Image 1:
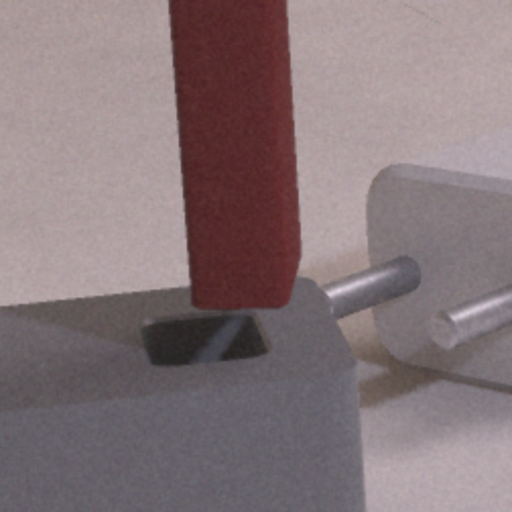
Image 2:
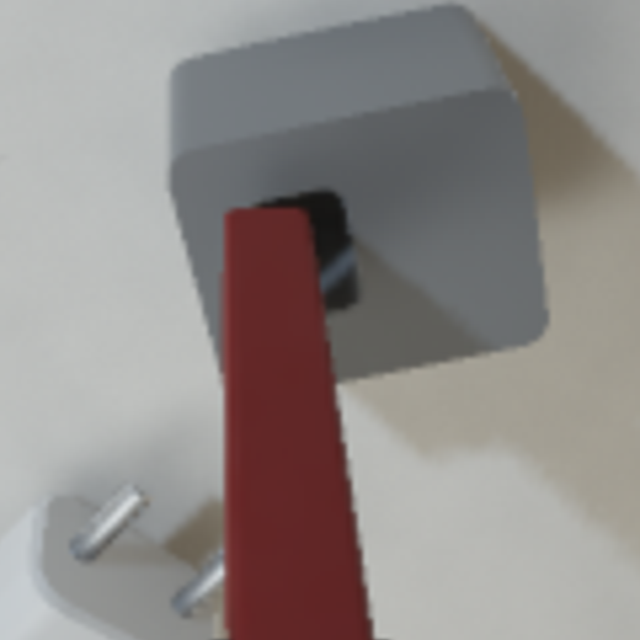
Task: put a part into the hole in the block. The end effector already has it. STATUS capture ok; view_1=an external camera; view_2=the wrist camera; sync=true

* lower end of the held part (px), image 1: [247, 281]
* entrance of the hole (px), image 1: [203, 337]
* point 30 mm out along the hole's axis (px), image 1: [178, 34]
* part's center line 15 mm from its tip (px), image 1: [237, 134]
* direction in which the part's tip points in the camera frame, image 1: [0.09, 0.88, 0.47]
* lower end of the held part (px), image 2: [264, 266]
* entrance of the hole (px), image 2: [305, 258]
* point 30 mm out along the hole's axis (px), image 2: [328, 410]
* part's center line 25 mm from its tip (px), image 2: [273, 372]
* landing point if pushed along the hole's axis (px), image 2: [262, 239]
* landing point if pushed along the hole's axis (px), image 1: [252, 342]
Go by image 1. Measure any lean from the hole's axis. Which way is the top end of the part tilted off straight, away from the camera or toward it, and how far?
Toward the camera, 7 degrees
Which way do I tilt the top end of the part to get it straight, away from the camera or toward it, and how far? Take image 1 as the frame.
Away from the camera, 7 degrees
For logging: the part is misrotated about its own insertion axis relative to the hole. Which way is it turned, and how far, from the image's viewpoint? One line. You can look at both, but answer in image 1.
clockwise 14 degrees
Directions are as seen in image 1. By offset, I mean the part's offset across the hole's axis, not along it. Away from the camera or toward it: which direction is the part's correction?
Away from the camera.
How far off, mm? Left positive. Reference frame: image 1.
-4.8 mm
